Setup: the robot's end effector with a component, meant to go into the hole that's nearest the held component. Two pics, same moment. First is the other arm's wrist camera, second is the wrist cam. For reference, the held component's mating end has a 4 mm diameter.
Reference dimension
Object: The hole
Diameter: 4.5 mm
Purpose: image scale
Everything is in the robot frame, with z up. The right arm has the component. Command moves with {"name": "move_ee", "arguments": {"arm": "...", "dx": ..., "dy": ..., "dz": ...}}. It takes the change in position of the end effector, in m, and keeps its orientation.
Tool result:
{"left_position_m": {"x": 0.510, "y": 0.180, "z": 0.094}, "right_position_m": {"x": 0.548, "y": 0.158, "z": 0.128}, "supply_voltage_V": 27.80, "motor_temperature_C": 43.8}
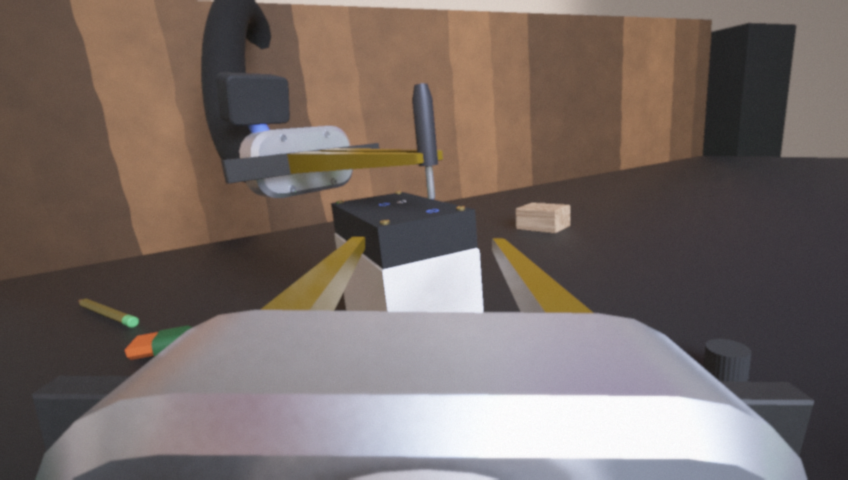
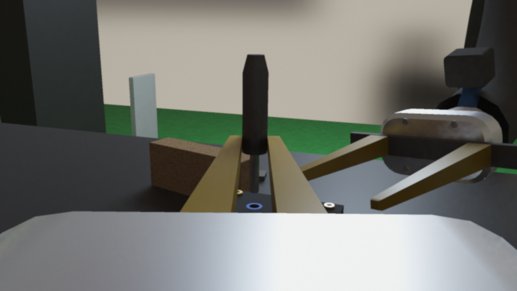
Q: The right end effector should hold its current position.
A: {"name": "move_ee", "arguments": {"arm": "right", "dx": 0.000, "dy": 0.000, "dz": 0.000}}
